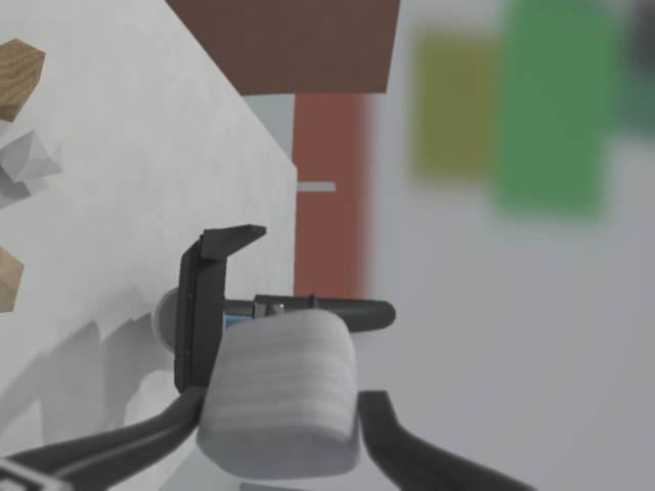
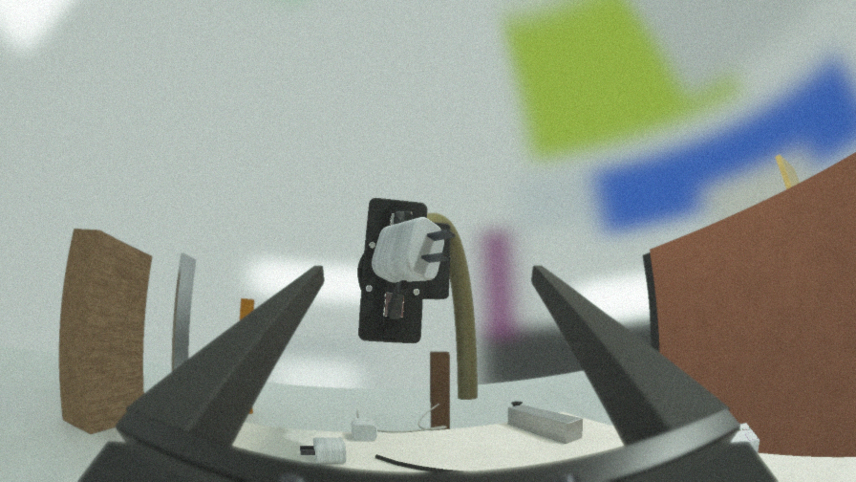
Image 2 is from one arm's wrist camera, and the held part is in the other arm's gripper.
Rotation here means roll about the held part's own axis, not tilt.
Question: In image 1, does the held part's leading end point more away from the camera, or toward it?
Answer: Away
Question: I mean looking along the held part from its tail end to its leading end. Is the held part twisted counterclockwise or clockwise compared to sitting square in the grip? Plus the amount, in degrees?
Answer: 14.4 deg counterclockwise
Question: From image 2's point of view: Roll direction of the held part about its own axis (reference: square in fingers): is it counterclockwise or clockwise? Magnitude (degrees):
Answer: 14.4 deg clockwise
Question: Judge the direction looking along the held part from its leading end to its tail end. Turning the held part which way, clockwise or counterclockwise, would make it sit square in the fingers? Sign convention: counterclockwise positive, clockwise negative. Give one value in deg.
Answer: 14.4
